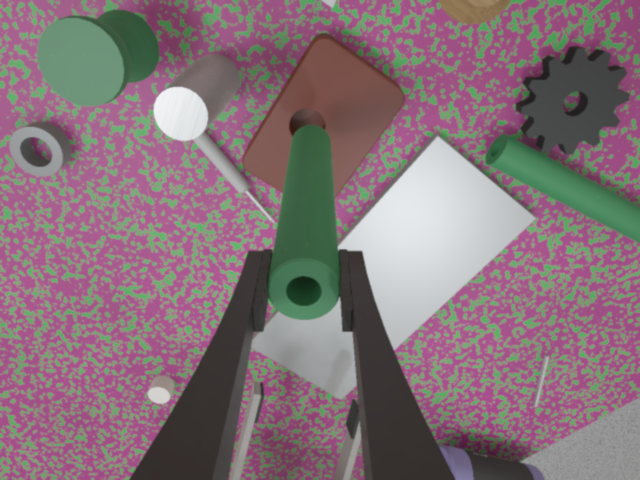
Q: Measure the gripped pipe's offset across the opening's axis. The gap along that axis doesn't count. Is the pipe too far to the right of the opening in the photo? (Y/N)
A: Y
